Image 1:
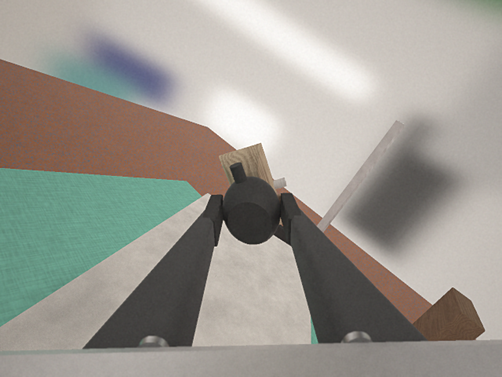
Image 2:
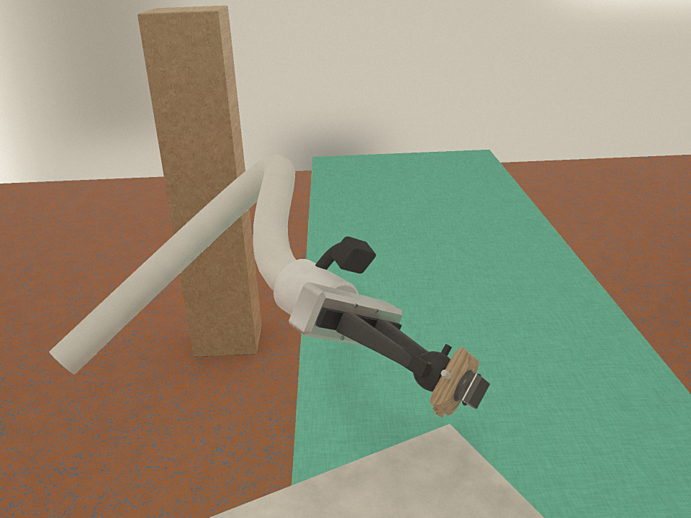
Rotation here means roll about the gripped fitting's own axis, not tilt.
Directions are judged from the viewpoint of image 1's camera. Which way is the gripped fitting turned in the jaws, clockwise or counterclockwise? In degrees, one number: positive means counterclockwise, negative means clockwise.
17
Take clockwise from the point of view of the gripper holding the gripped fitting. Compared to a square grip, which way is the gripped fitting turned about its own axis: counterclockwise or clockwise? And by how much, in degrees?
counterclockwise, 17°
